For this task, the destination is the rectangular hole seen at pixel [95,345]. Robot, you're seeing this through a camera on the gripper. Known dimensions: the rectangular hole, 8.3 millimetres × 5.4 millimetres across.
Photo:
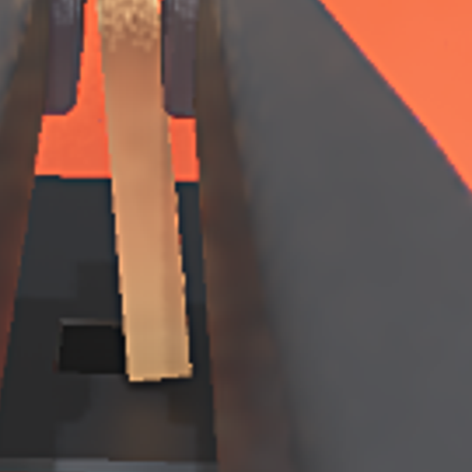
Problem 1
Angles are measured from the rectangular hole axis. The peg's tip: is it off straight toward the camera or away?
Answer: Toward, by 5°.
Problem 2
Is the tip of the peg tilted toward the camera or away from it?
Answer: toward
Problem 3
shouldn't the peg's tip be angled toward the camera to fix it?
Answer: no
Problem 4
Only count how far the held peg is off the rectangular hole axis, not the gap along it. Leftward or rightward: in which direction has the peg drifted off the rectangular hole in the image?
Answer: Rightward
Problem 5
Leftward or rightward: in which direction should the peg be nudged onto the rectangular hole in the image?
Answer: Leftward
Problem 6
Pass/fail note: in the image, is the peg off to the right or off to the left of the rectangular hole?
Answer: Off to the right
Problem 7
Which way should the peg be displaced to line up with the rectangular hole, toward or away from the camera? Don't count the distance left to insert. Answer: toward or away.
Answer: away
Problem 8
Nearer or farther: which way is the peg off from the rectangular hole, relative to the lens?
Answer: Nearer
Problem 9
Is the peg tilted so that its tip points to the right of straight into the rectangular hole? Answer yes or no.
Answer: yes
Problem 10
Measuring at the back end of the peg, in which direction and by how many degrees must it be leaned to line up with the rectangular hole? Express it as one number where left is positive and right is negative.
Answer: -7°
